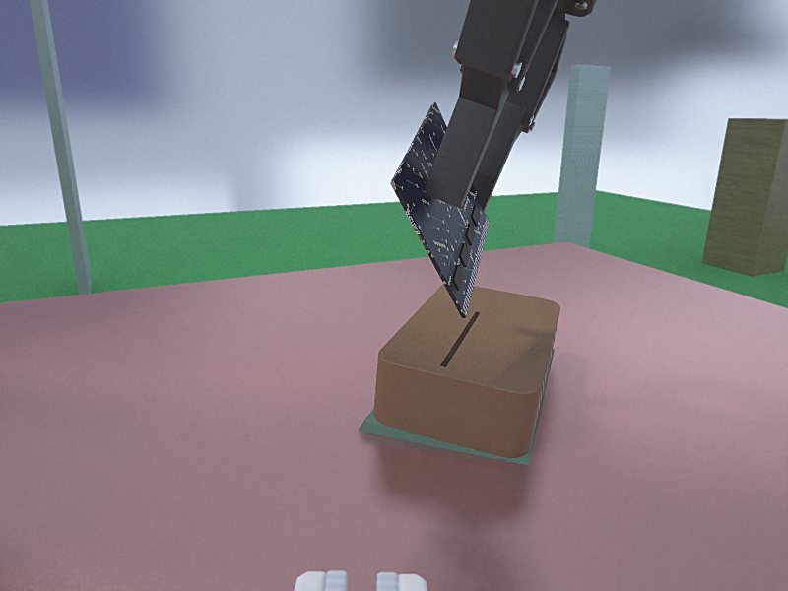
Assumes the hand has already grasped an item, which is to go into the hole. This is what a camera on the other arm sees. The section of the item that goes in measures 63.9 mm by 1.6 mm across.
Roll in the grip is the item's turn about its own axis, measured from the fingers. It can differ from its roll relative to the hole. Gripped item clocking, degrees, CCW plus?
-13°
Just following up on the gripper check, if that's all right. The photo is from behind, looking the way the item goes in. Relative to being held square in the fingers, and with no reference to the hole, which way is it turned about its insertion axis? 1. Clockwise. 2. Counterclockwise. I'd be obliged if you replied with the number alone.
1
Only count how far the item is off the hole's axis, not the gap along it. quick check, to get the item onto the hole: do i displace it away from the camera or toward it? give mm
away from the camera, 2.3 mm
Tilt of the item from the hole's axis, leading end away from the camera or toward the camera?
away
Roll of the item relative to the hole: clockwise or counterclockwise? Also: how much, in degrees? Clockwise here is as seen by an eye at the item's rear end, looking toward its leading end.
0°
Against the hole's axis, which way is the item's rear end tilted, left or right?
left
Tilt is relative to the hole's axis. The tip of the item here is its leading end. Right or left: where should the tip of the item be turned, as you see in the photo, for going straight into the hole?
left
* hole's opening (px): (462, 336)
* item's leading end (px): (477, 265)
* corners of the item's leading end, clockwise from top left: (486, 224), (489, 223), (466, 315), (462, 316)
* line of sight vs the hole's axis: 67°
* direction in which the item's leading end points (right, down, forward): [0.44, 0.75, 0.49]
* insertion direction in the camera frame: [-0.09, 0.94, 0.33]
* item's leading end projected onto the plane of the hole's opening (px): (467, 338)
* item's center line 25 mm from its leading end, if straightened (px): (485, 204)
